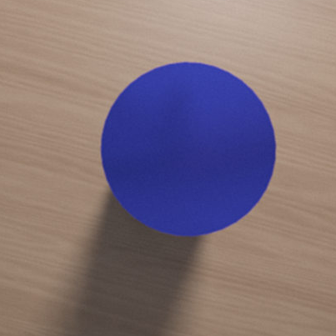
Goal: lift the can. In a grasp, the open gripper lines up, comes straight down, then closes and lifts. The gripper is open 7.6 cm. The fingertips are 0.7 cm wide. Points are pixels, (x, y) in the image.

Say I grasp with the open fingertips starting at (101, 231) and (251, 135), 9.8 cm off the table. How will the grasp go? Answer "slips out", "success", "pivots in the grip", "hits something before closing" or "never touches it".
hits something before closing
